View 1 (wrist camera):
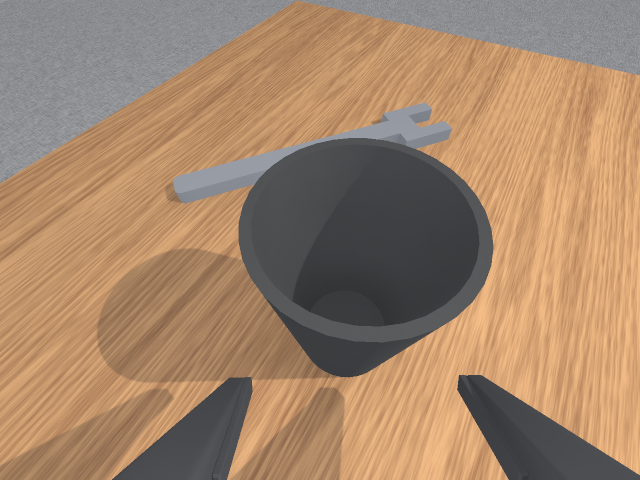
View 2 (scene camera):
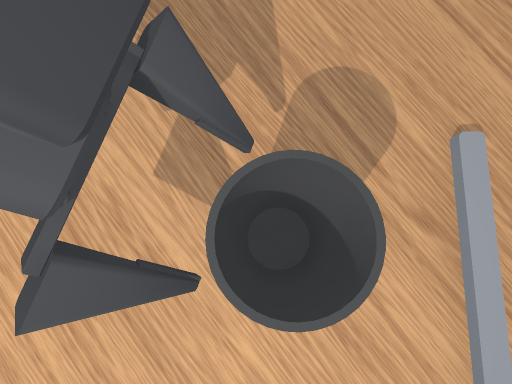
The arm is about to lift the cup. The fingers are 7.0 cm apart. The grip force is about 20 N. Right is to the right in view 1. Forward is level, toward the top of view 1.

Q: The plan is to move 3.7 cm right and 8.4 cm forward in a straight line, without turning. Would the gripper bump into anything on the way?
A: Yes.
